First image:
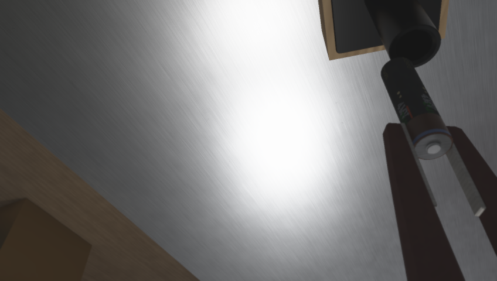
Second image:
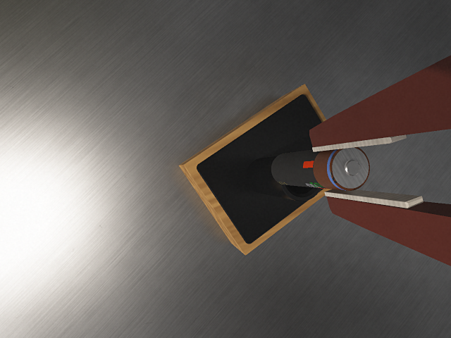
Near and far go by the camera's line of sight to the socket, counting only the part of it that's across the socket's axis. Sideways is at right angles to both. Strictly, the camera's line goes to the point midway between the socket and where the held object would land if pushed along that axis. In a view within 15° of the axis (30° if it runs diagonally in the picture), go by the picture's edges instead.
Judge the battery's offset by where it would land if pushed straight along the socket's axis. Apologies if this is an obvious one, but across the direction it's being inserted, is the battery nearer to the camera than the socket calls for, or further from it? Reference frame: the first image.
further
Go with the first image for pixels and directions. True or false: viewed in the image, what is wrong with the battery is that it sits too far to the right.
False
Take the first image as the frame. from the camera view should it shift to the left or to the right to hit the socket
to the right
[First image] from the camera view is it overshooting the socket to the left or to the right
to the left
